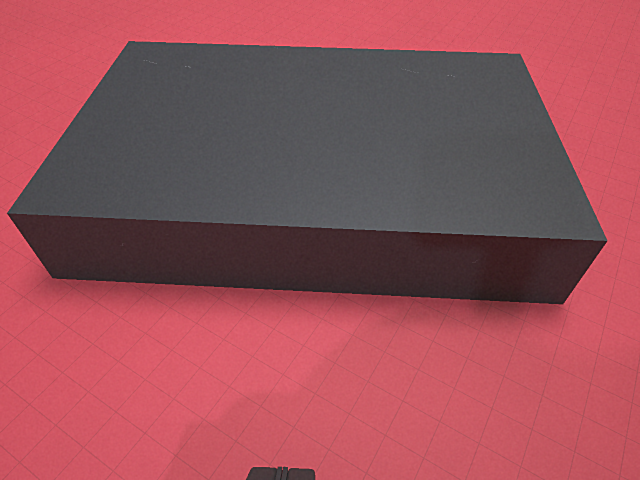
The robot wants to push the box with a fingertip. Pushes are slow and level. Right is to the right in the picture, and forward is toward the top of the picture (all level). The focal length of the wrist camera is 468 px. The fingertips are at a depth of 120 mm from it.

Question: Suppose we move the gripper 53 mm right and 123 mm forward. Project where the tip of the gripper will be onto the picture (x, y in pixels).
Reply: (420, 165)

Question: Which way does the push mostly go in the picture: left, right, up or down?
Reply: up

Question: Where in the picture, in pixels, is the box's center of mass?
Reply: (313, 153)

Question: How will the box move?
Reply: It slides, and turns counterclockwise by about 30° (seen from above).
